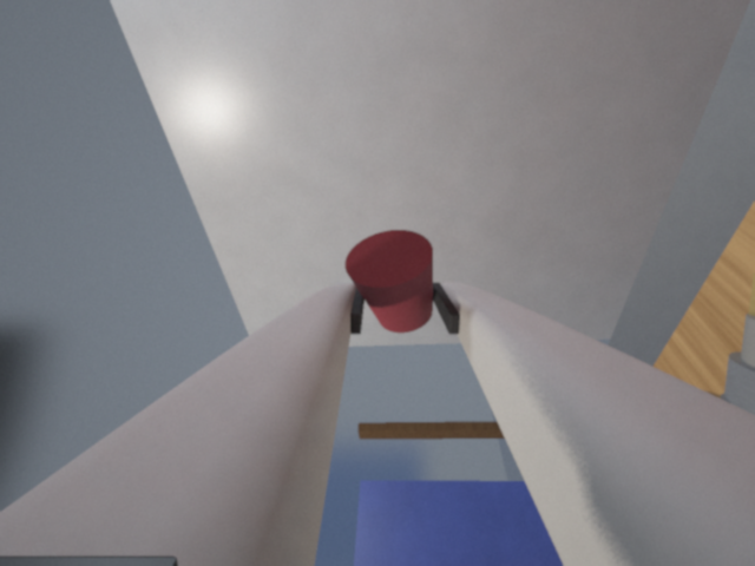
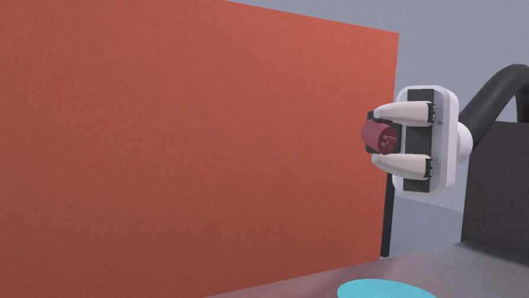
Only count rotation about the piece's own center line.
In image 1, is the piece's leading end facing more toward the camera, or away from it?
Away

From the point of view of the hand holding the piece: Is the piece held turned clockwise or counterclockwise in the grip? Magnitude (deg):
Counterclockwise, 10.8°

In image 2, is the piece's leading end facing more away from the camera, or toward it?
Toward

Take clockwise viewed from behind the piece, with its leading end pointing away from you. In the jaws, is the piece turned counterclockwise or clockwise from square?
Counterclockwise

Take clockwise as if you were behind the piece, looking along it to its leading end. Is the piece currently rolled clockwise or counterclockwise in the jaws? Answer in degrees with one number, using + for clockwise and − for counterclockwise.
-10.8

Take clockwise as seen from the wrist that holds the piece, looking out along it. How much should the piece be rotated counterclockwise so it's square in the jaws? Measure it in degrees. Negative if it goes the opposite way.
-10.8
